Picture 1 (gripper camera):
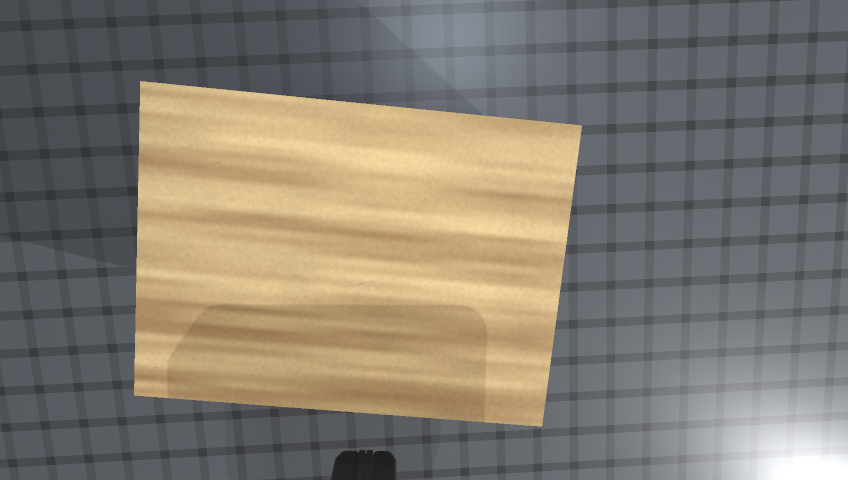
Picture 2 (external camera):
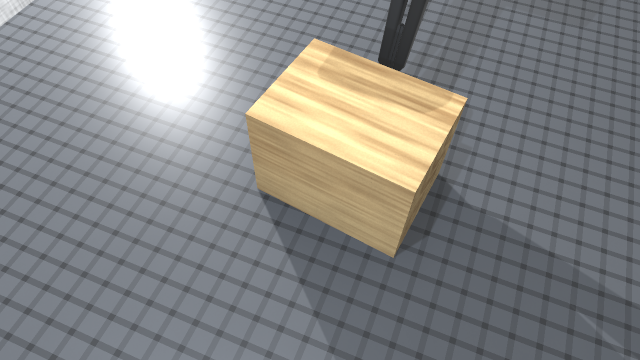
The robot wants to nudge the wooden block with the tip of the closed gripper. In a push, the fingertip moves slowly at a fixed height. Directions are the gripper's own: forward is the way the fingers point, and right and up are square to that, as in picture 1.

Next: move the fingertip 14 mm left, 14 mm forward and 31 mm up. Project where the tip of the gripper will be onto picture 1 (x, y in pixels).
(308, 319)

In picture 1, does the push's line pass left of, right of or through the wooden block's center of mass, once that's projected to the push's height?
Left of it

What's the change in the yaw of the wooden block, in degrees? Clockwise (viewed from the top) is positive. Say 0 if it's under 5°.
12

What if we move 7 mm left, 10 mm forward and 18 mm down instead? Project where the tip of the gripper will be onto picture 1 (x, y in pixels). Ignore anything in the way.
(346, 466)
